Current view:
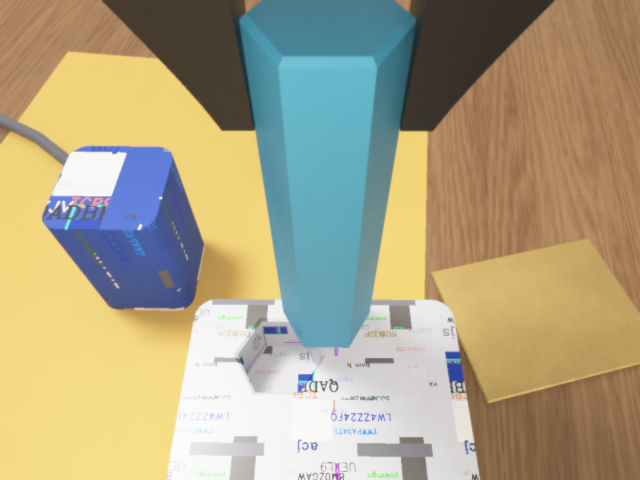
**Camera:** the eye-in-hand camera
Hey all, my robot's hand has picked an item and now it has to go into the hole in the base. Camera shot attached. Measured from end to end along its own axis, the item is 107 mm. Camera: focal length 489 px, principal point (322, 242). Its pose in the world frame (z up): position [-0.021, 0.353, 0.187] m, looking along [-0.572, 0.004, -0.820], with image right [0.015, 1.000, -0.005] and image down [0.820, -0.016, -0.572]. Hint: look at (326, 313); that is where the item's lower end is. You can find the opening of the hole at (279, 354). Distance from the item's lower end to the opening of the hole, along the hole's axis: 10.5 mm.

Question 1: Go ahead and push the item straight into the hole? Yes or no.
No. Shift the item 17.2 mm left and 8.4 mm to the near side. Then push it straight in.

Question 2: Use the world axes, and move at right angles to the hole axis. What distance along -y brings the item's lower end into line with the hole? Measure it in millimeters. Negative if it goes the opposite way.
16.3

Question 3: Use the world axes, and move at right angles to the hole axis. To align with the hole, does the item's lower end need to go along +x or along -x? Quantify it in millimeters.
+x, 10.0 mm

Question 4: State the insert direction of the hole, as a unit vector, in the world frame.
[0.00, 0.00, -1.00]

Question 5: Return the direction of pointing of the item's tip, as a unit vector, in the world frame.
[0.00, 0.00, -1.00]
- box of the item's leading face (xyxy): [289, 284, 363, 345]
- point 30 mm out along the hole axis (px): (271, 315)
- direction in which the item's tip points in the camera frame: [0.00, 0.57, 0.82]
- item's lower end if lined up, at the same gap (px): (277, 342)
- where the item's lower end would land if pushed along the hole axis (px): (326, 327)
